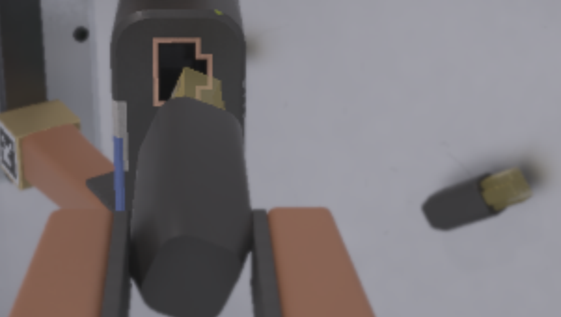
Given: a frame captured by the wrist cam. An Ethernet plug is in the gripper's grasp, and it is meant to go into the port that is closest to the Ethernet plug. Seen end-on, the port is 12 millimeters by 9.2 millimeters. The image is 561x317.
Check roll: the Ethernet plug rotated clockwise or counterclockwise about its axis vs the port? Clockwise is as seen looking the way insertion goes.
Clockwise

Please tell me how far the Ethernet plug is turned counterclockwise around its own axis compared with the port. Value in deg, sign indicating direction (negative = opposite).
-23

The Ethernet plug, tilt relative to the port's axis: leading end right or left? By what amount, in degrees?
0°

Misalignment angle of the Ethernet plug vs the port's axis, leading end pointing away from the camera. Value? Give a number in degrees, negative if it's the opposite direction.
0
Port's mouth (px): (176, 72)
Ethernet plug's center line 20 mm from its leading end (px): (189, 160)
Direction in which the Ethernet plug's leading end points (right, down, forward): [-0.01, -0.32, 0.95]
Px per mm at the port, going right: 5.4
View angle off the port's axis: 25°
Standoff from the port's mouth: 12 mm
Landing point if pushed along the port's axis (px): (189, 71)
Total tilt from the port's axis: 0°
